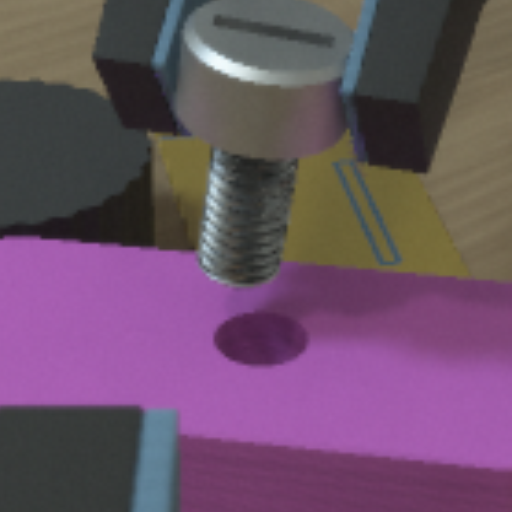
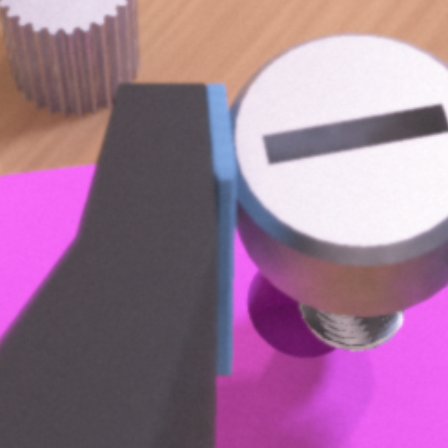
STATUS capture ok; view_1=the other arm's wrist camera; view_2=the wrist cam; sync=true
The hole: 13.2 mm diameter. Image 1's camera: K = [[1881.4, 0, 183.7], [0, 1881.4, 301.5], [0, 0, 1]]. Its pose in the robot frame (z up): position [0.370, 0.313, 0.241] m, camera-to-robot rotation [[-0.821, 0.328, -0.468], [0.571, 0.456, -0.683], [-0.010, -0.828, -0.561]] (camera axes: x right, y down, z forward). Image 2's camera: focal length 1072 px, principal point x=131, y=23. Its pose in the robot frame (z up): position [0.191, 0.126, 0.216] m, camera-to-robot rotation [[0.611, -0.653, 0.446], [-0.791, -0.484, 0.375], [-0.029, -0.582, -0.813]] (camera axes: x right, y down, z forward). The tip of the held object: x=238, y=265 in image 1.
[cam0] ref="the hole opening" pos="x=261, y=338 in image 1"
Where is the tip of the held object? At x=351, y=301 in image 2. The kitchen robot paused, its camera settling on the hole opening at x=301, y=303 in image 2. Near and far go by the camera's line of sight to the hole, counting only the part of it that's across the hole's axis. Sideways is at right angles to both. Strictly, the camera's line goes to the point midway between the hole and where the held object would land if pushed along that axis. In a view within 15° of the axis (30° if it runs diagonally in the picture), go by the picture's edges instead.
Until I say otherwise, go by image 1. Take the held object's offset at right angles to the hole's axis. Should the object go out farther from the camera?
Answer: No
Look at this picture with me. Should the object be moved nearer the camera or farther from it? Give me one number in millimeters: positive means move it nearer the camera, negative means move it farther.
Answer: +4 mm
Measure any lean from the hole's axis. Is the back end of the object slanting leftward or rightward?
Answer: It slants rightward.
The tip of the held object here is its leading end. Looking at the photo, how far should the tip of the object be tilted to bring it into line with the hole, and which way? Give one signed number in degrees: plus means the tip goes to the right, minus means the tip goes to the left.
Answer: 7°
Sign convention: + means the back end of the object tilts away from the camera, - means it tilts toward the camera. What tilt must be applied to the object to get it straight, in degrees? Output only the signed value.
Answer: +3
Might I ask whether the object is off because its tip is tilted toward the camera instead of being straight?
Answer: No
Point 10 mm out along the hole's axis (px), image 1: x=262, y=278
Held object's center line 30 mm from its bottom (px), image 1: x=266, y=78
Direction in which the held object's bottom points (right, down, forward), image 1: [-0.10, 0.79, 0.60]
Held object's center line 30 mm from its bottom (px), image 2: x=354, y=173
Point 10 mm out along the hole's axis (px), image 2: x=310, y=271
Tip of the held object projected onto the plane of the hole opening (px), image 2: x=340, y=330
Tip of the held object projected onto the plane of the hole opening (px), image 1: x=238, y=320
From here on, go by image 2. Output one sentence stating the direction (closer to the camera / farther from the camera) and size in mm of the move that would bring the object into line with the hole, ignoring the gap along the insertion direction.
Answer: Move it 1 mm farther from the camera.
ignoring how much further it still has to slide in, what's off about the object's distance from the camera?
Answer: it's too close
